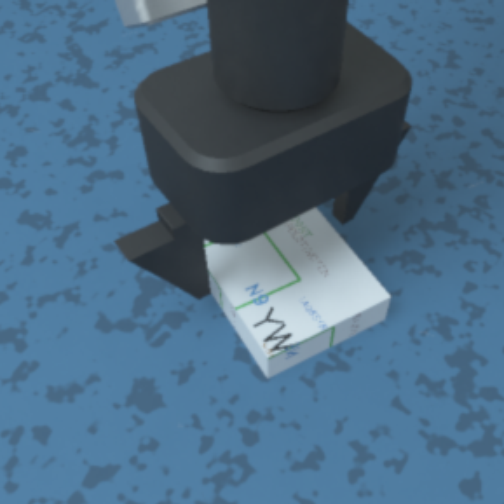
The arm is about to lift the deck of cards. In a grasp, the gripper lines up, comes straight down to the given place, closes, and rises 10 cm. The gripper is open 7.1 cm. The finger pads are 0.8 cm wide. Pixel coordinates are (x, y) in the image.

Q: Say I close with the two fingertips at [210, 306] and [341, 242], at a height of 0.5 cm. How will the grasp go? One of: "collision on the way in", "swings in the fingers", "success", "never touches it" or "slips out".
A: success
